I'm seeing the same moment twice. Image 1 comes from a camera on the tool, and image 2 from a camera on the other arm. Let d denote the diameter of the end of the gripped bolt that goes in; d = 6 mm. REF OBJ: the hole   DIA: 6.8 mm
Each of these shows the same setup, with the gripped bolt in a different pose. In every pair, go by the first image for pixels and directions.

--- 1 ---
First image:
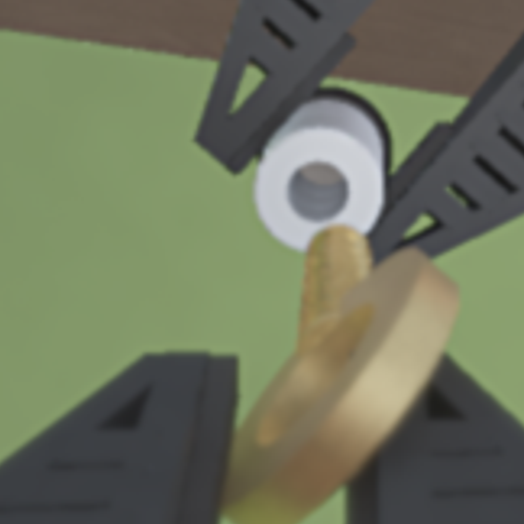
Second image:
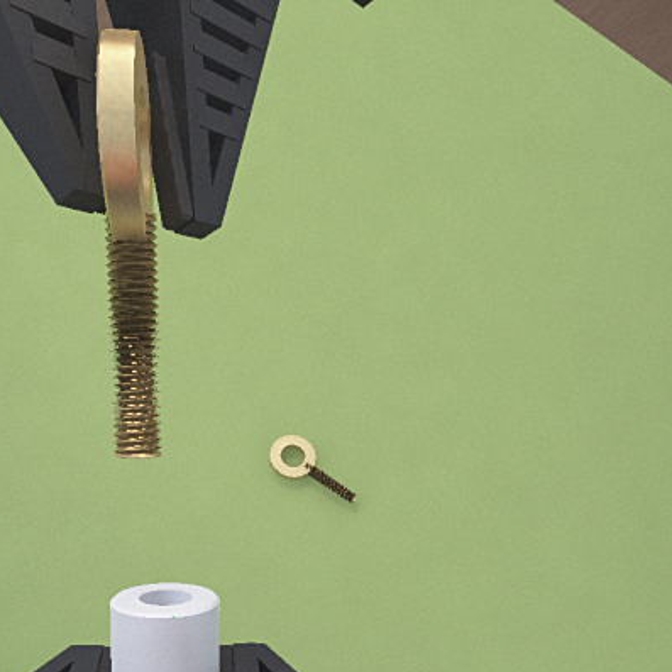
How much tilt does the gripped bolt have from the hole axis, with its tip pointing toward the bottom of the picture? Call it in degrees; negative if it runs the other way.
0

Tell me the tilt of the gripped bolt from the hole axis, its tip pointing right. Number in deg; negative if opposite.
-2

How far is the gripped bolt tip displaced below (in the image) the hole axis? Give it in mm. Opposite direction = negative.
+1.9
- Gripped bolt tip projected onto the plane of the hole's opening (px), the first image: (342, 208)
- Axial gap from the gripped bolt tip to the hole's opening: 17.9 mm

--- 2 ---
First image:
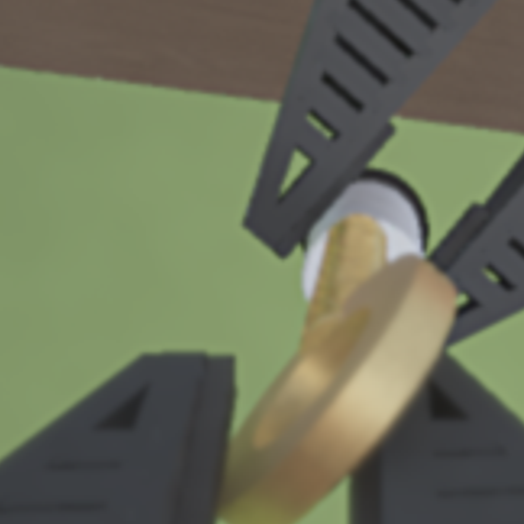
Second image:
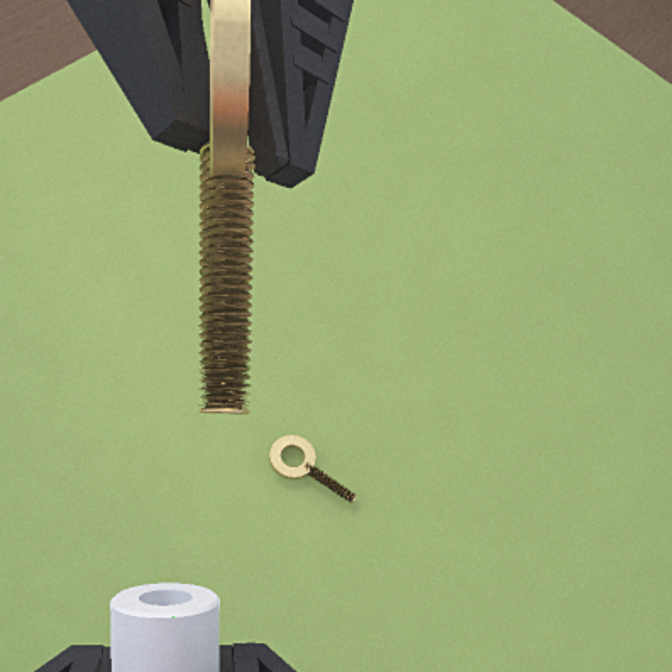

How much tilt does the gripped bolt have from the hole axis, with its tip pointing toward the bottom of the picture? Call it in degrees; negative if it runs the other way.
-2

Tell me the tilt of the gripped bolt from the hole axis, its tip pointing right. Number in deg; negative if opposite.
+2

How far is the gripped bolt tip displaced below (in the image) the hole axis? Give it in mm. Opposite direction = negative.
-10.1
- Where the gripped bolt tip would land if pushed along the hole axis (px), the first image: (360, 190)
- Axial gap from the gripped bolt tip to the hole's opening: 23.4 mm
